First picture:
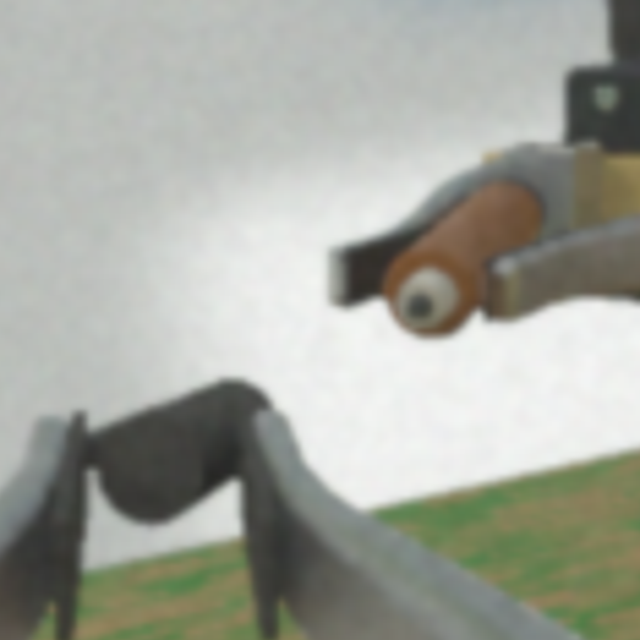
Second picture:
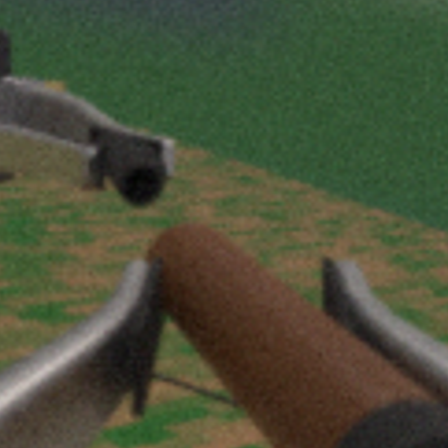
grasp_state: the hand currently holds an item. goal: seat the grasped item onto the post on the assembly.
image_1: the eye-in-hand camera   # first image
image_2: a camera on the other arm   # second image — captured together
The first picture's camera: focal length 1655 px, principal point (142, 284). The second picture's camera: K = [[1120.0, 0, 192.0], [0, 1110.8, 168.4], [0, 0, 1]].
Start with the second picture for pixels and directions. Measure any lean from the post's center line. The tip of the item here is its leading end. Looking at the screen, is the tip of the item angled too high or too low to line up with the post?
Too low
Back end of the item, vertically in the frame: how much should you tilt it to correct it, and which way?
7°, down
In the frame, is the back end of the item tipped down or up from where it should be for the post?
up
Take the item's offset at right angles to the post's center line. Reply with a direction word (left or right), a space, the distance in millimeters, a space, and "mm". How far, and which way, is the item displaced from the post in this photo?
right 7.8 mm
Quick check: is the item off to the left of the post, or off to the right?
It's off to the right.
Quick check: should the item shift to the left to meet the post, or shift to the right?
It should shift to the left.
